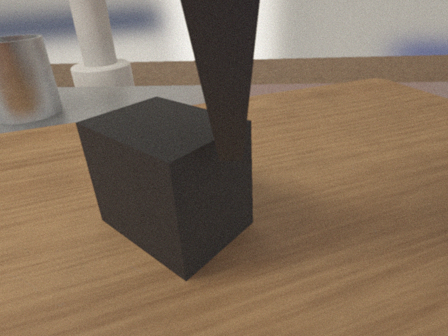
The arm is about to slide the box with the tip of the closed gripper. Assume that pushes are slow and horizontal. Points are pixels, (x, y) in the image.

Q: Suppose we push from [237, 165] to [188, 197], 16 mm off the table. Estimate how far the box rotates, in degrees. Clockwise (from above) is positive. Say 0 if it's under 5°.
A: 34
